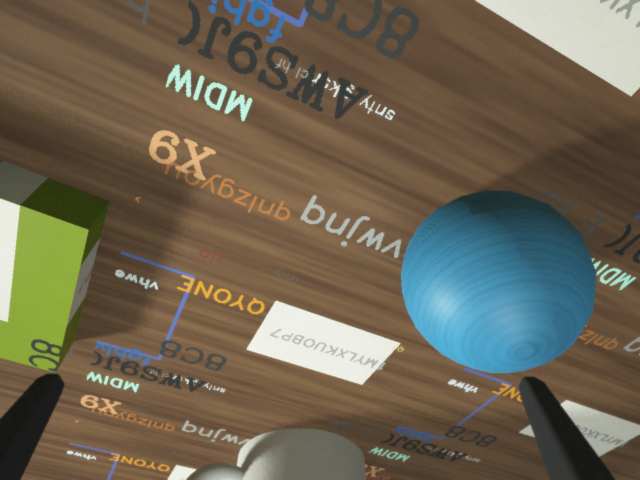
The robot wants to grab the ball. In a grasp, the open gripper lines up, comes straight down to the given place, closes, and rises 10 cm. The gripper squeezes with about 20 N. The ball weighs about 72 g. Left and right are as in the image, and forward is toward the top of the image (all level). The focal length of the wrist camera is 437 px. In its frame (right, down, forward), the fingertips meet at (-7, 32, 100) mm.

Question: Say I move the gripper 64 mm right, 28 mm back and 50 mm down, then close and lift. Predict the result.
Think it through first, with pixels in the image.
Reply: Open fingertips: (335, 307) and (630, 309)
Their height above the table: 33 mm
Way in: clear.
The fingers overlap it by 26 mm from their tips.
Width at the pads: 57 mm
Once gripped, the pads press on it about 20° from head-on.
Weight: about 72 g
Center of mass: (491, 279), 11 mm horizontally from the middle of where it's gripped
The pads can hold that.
Answer: It's held firmly, and lifts cleanly.

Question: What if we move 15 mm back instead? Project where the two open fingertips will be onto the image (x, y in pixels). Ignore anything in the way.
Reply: (83, 415) and (503, 418)

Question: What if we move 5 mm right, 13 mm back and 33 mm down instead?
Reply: (143, 310) and (485, 312)
